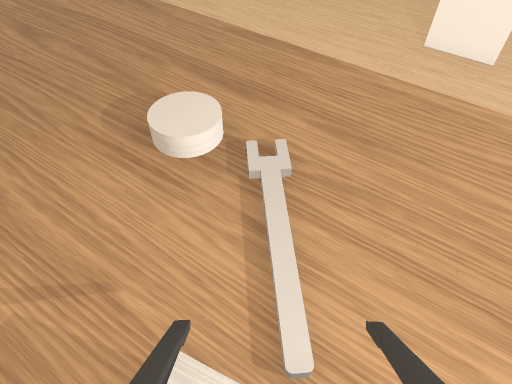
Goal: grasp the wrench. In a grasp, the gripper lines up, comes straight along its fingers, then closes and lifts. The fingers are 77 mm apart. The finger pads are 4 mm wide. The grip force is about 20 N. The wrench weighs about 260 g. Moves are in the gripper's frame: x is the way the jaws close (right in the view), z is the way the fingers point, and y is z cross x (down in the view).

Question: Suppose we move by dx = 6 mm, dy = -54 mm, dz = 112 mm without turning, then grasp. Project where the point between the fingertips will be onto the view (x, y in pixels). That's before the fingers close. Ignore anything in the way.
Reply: (278, 186)

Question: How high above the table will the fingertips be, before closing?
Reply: 24 mm

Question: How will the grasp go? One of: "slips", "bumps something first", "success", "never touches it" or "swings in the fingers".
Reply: never touches it
